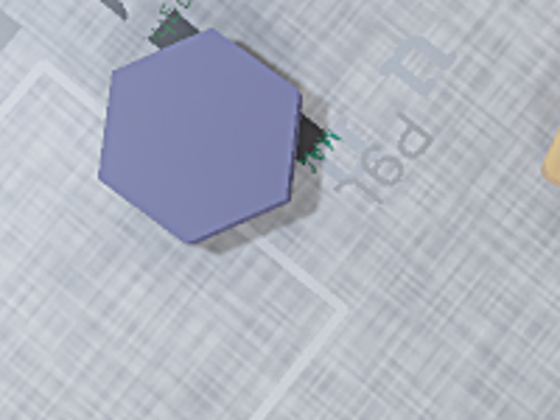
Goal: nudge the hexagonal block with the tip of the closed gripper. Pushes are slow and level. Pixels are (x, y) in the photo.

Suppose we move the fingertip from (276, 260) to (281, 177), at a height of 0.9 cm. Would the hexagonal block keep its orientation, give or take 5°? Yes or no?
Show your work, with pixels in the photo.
In the photo, it goes mostly up.
The center of mass is at (202, 137).
The push's line passes right of the center of mass.
Pushing up, right of the center of mass, turns it counterclockwise.
Answer: No
